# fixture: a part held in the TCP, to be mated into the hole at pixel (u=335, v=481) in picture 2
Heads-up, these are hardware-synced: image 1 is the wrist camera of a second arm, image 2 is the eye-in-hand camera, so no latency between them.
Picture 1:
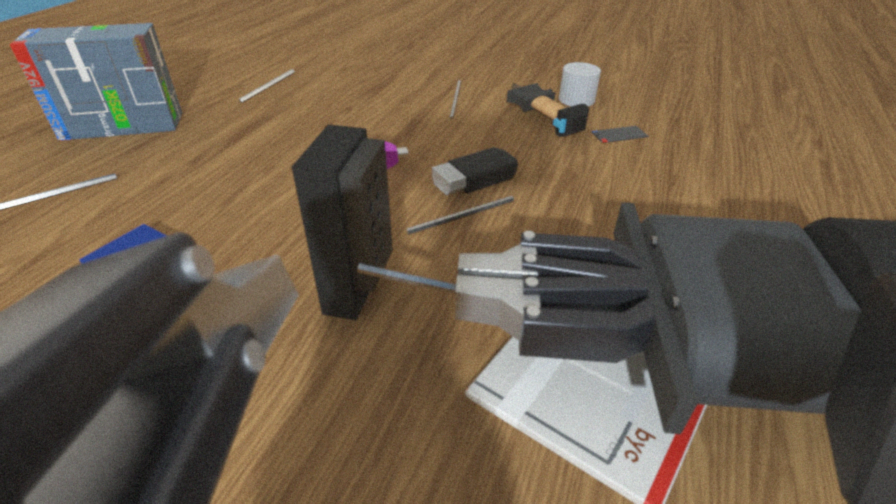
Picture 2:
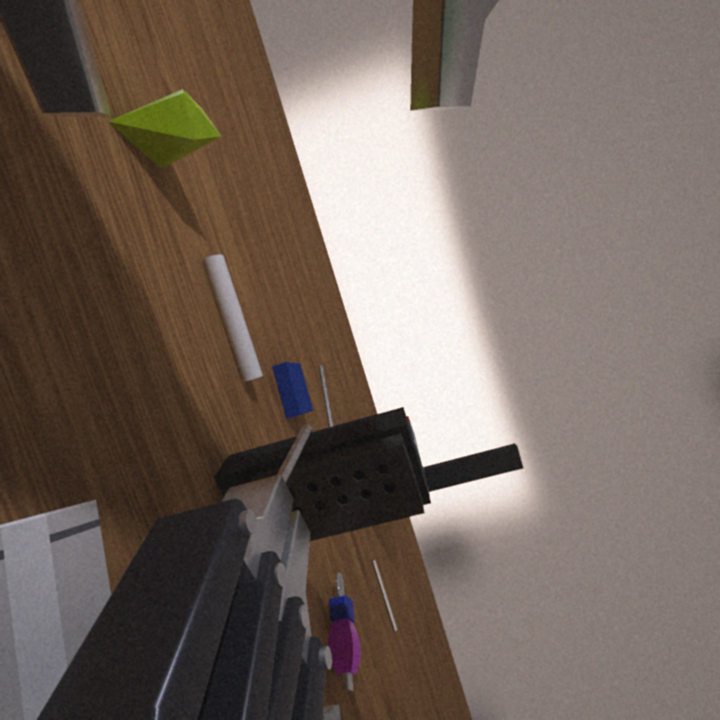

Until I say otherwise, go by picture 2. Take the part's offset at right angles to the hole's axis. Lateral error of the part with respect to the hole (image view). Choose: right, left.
Left
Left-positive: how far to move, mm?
-14.5 mm
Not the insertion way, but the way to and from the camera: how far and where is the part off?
20.3 mm too close to the camera
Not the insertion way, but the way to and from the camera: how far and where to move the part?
20.3 mm farther from the camera
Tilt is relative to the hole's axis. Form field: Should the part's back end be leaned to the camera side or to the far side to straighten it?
The back end should be leaned 12.2° to the camera side.
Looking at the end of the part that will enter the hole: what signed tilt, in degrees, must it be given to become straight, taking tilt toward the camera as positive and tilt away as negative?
-12.2°
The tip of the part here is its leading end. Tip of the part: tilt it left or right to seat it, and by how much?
Left by 6.5°
